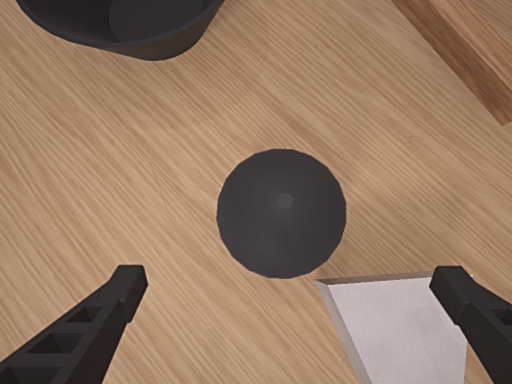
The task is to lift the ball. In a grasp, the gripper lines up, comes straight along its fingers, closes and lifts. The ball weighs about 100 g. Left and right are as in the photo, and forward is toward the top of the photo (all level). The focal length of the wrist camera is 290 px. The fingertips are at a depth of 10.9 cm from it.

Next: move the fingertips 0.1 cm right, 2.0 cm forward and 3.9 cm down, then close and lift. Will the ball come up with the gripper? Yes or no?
Yes
